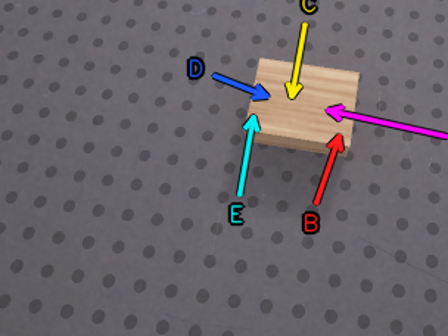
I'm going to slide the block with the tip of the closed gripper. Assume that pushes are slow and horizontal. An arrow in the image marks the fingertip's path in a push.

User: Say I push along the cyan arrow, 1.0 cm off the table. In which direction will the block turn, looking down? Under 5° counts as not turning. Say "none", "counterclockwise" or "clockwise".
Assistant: clockwise
